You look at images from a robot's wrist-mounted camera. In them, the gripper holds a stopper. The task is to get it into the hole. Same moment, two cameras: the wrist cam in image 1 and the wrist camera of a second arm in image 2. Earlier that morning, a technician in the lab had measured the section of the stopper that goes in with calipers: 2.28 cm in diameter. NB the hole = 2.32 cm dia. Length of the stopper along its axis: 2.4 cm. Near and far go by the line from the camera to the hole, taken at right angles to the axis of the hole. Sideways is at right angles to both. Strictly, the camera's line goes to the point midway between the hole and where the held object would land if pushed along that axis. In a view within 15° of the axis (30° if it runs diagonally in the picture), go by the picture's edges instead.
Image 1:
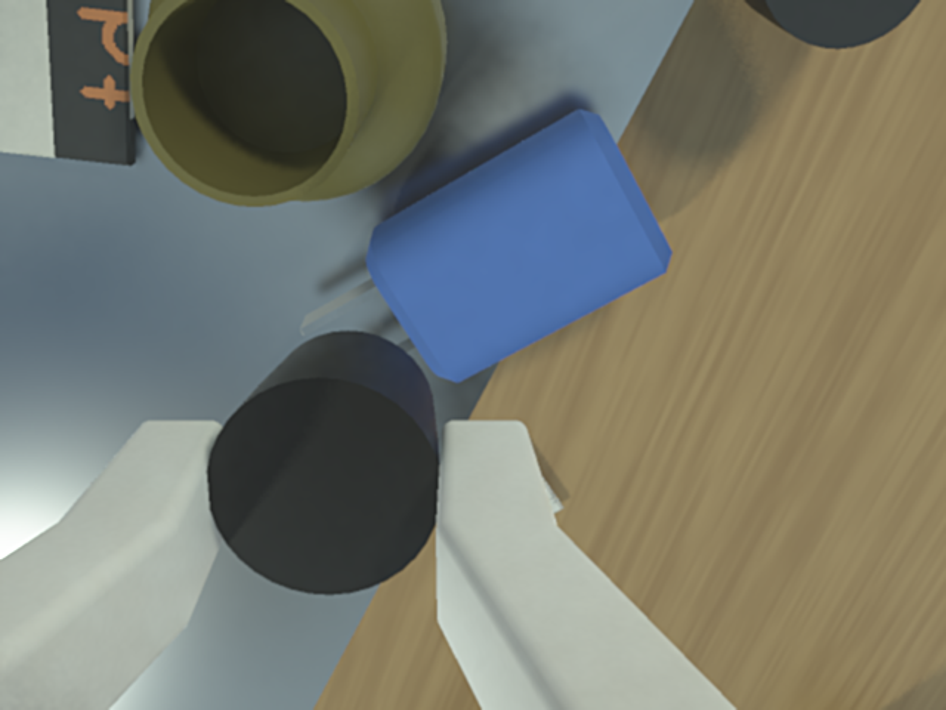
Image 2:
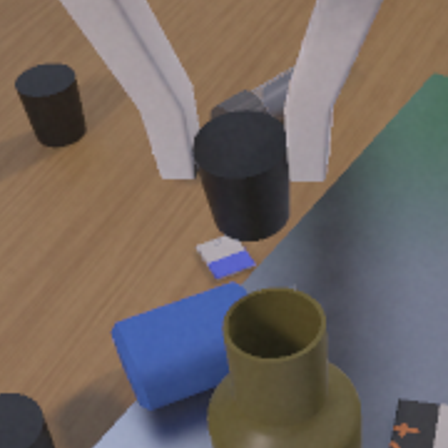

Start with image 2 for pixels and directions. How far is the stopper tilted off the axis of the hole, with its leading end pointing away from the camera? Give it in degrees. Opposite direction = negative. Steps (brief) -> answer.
Leading end at (251, 212)
20 mm back along its center line: (242, 156)
If it were straight, that would be at (244, 149)
The difference has a component of 5.9 px toward the camera
At about 2.35 px/mm, that's 5.9 / 2.35 = 2.5 mm
Its tail end leans asin(2.5 / 20) = 7° that way, so its leading end points away from the camera
So: 7
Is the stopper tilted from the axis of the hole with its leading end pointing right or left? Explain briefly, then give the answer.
Leading end at (251, 212)
20 mm back along its center line: (242, 156)
If it were straight, that would be at (244, 149)
The difference has a component of 2.3 px left
At about 3.96 px/mm, that's 2.3 / 3.96 = 0.6 mm
Its tail end leans asin(0.6 / 20) = 2° that way, so its leading end points right
So: right
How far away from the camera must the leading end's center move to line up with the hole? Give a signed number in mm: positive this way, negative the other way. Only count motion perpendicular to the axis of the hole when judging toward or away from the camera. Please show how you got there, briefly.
Image 2: leading end at (251, 212), hole at (274, 323)
Image 1: leading end at (350, 411), hole at (245, 96)
Let g be the gap along the axis, d the offset away from image 2's camera, and s the offset to the right in image 2
s ≈ -2.3 mm
In image 2 it looks 30.4 mm out along the axis: 0.7 g + 0.71 d + 0.01 s = 30.4
In image 1 it looks 37.2 mm across the axis (down is positive): 0.92 d - 0.4 s = 37.2
Solving: g = 3.5 mm, d = 39.4 mm
So: -39.4
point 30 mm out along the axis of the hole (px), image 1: (171, 153)
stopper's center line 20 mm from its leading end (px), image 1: (329, 474)
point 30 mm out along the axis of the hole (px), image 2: (263, 227)
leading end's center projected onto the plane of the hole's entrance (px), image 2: (253, 221)
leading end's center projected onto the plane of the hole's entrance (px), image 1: (353, 400)
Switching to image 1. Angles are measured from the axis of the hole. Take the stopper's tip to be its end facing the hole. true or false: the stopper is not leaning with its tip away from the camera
false
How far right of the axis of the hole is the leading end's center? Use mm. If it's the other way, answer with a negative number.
27.6
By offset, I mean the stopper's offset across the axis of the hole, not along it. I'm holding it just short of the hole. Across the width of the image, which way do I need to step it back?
To the left.
